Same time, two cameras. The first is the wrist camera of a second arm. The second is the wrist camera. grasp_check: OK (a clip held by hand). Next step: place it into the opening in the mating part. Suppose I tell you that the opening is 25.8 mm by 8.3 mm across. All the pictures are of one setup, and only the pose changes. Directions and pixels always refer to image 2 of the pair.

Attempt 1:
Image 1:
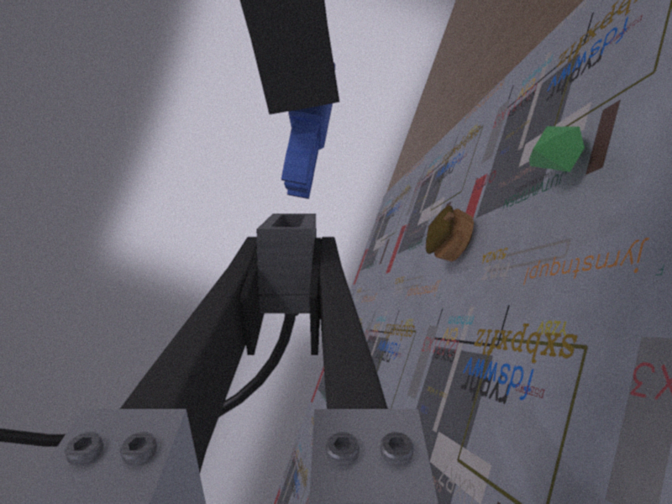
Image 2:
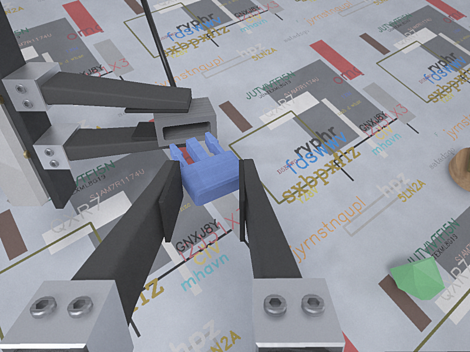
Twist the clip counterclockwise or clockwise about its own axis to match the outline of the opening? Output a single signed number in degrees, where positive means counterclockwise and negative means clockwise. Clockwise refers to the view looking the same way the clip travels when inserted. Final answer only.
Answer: 0
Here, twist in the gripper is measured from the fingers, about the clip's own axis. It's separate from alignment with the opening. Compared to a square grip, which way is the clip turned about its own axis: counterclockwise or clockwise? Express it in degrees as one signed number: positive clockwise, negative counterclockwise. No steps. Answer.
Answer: 7
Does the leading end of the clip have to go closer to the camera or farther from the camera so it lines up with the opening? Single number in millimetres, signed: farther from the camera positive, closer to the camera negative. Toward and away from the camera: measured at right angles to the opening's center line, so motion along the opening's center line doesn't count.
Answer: -2.1
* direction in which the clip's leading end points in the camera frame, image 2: [-0.52, -0.66, 0.54]

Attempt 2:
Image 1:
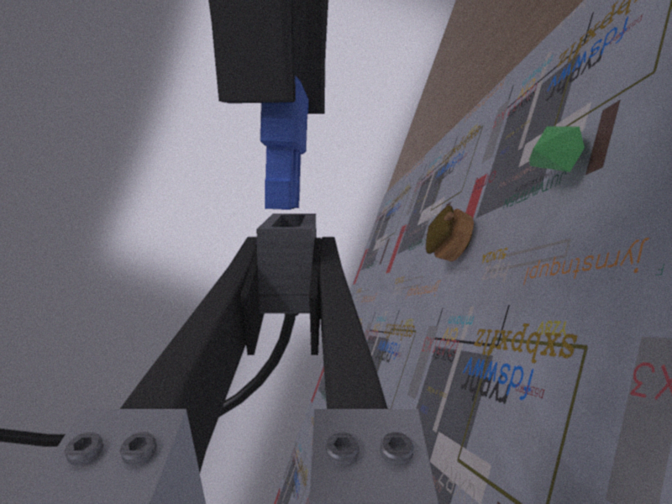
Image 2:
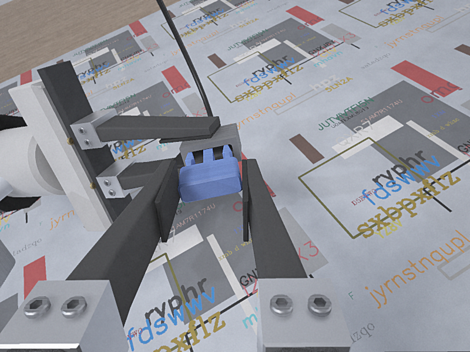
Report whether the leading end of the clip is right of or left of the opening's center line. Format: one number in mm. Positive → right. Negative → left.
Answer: -0.8
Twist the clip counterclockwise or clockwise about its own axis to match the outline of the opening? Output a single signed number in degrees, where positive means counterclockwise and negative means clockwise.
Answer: 2
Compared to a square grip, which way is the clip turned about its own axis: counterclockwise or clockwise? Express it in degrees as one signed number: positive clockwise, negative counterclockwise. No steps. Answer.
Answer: -9
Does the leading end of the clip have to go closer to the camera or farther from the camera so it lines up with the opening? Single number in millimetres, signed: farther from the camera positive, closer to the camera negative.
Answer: 1.7
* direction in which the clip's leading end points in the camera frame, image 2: [-0.09, -0.50, 0.86]

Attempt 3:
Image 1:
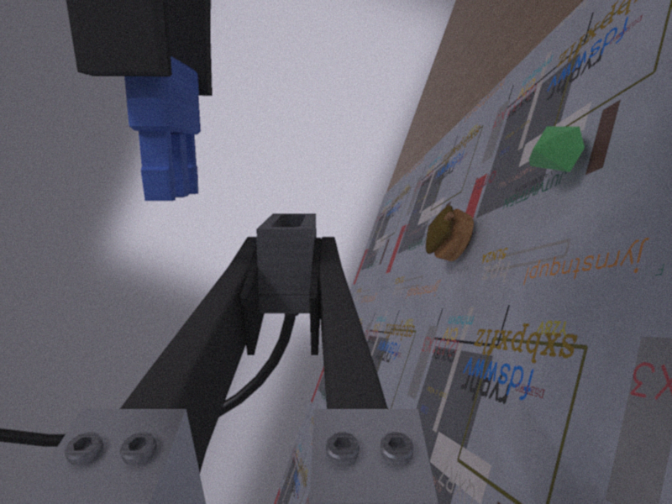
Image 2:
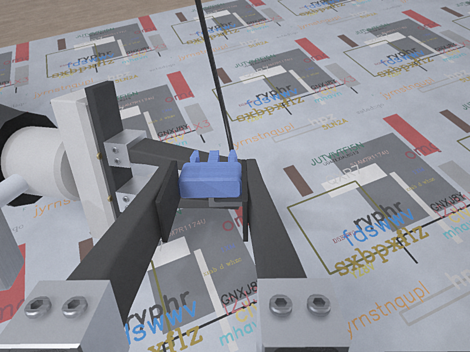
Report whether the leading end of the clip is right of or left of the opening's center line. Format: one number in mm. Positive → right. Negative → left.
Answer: -13.2
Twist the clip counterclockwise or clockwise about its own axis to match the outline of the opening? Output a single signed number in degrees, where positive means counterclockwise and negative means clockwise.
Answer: 0
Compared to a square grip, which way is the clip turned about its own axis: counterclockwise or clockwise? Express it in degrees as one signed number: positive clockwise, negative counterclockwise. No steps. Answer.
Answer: 0
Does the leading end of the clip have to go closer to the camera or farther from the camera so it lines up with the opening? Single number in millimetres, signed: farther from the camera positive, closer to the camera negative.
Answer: 30.1
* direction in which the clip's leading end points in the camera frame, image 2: [0.01, -0.48, 0.88]
